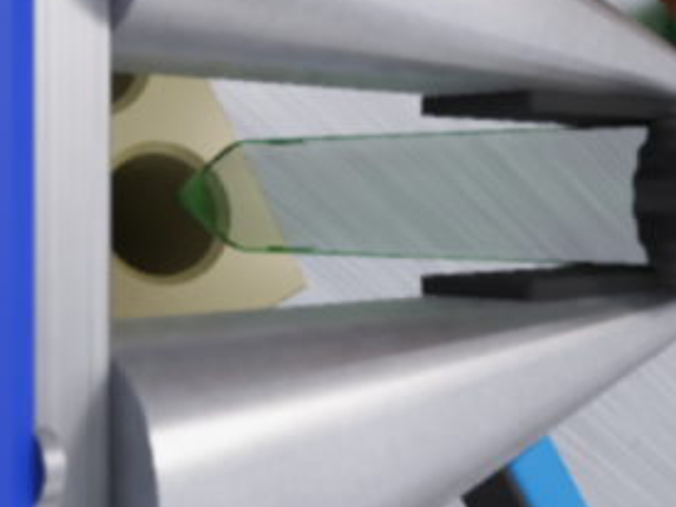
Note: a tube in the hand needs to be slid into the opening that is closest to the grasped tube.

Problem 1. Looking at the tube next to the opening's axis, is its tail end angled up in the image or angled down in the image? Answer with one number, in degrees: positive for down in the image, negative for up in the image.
11
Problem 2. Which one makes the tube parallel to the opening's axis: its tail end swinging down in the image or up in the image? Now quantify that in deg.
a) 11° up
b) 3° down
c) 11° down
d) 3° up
a
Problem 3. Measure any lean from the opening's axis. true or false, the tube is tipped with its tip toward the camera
true
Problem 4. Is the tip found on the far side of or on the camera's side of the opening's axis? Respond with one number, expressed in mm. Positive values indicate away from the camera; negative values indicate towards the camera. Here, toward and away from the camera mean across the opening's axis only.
-3.5
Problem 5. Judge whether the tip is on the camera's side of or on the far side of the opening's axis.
Camera's side
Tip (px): (190, 195)
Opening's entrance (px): (164, 212)
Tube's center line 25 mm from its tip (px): (300, 195)
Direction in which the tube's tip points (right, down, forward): [-0.78, 0.00, 0.63]
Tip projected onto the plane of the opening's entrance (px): (141, 213)
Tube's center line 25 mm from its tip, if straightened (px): (279, 164)
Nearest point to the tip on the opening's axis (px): (214, 195)
